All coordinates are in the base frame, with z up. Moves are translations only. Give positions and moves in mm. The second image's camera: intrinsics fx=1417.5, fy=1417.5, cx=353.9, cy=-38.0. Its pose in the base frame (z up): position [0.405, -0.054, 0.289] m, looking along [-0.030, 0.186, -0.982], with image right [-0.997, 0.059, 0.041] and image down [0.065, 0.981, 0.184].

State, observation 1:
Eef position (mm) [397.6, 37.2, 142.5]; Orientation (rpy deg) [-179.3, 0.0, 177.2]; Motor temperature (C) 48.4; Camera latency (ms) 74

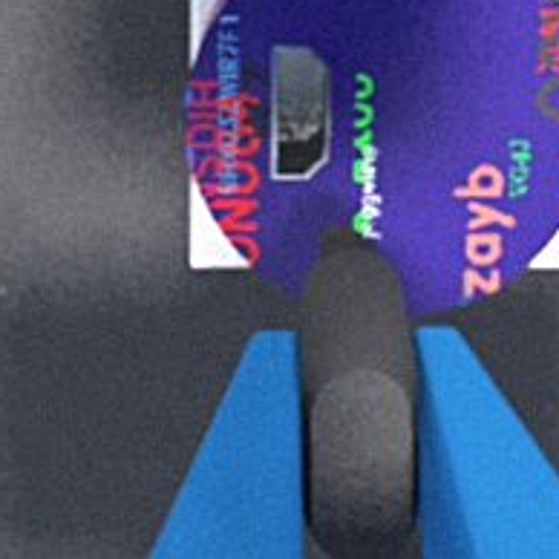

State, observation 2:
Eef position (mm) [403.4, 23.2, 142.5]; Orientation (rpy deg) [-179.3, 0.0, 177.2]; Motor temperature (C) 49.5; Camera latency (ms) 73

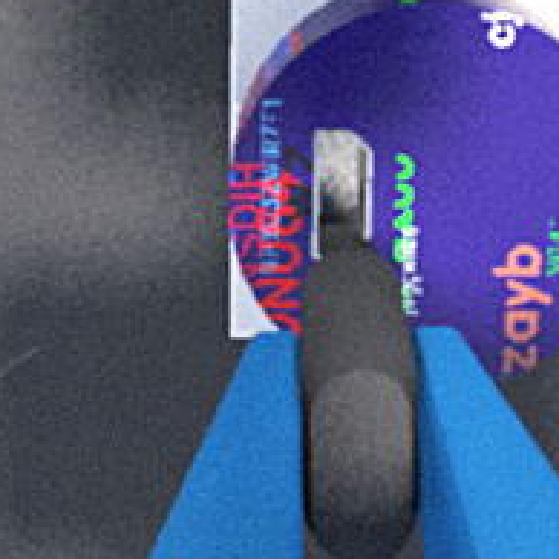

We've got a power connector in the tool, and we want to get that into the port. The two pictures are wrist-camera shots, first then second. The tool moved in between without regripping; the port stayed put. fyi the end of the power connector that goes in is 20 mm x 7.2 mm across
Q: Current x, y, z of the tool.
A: [403.4, 23.2, 142.5]
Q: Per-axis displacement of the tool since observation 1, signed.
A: [5.8, -14.0, 0.0]
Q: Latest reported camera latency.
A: 73 ms
